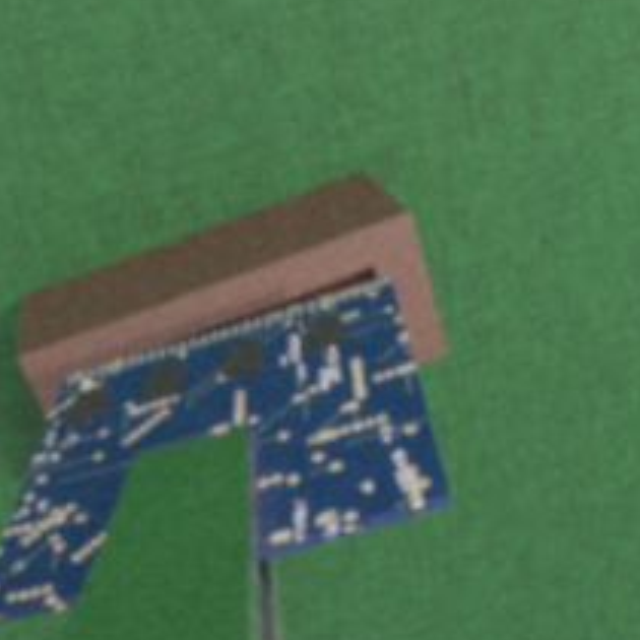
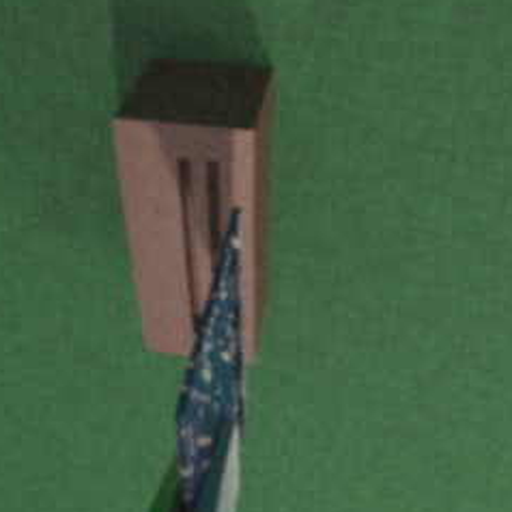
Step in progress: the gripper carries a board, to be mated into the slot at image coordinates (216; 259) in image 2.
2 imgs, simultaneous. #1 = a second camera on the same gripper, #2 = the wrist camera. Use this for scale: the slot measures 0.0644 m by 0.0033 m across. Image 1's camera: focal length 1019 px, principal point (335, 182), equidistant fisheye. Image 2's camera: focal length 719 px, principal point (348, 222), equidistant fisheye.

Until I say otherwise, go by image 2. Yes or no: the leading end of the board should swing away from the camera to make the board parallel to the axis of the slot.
no
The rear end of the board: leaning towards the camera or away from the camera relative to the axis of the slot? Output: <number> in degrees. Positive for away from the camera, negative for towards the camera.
-12
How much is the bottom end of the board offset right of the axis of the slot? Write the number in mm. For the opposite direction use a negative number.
9.8
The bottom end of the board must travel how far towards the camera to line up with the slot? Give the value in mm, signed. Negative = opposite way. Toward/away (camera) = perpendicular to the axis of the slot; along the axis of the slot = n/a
-3.4
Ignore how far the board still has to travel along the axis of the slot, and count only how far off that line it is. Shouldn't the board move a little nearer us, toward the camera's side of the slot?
No
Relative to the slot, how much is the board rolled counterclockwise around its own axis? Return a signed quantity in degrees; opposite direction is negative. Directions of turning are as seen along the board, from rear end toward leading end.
2
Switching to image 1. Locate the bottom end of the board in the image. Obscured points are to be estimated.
(223, 332)
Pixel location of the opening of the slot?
(228, 328)
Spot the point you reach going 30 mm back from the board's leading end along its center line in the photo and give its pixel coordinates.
(214, 418)
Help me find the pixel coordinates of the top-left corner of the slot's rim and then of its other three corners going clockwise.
(77, 376), (373, 265), (377, 279), (83, 389)
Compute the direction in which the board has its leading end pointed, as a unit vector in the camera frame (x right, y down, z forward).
[-0.05, -0.30, 0.95]
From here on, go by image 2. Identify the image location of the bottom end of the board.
(240, 321)
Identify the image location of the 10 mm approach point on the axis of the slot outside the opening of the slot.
(208, 285)
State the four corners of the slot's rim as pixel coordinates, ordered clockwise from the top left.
(205, 160), (218, 161), (226, 338), (215, 337)
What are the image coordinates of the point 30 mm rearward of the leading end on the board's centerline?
(223, 404)
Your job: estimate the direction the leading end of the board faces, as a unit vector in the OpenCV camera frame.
[0.00, -0.47, 0.88]
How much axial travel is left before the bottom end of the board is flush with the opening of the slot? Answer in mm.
22.0 mm
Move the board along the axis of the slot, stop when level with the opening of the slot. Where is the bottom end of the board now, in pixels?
(254, 260)
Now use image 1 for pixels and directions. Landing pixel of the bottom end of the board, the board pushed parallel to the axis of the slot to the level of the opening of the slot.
(206, 286)
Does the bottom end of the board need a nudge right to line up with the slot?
yes
